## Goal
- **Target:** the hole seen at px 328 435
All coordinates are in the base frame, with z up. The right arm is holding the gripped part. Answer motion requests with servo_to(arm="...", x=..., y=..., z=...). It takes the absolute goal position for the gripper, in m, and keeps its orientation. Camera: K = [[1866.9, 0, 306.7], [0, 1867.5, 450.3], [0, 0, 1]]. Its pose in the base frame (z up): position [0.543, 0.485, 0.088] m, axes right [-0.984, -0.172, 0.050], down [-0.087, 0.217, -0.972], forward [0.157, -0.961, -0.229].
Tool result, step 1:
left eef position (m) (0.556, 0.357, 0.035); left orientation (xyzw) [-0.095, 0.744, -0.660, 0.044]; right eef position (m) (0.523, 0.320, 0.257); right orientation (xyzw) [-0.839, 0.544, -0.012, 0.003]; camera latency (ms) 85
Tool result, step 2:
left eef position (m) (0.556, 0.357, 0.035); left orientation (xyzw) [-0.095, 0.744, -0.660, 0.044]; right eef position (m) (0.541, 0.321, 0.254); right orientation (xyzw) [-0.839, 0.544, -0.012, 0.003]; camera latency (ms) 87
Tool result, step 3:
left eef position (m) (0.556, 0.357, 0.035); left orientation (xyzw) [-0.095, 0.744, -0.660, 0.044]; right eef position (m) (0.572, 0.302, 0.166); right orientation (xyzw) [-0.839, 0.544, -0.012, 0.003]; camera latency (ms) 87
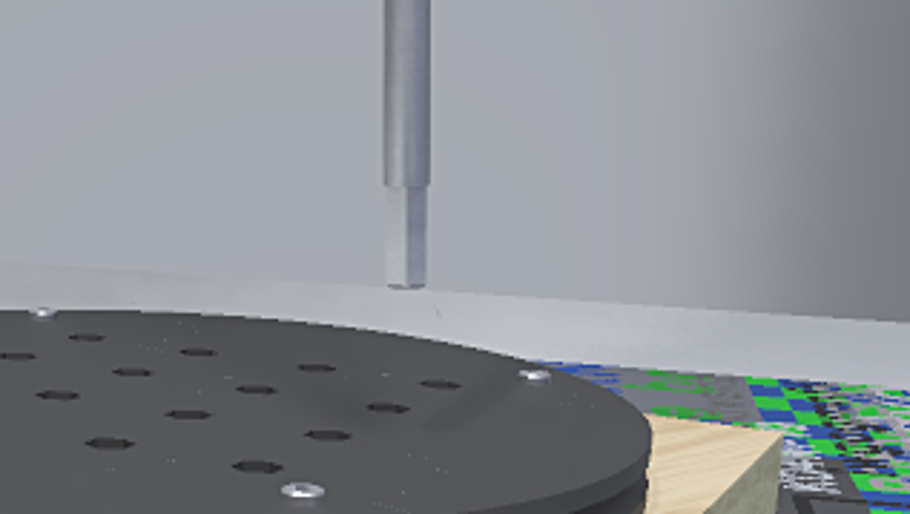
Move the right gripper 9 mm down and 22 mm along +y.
servo_to(arm="right", x=0.572, y=0.324, z=0.157)
